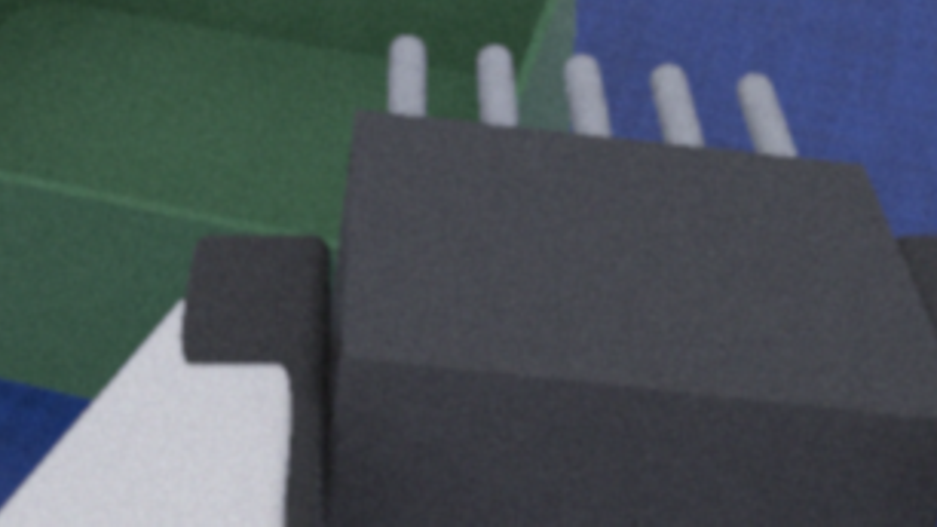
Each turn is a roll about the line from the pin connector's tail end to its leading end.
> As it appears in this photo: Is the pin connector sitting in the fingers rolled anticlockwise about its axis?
No

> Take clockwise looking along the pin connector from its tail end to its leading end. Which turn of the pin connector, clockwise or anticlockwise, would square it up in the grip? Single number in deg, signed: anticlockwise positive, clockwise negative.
7
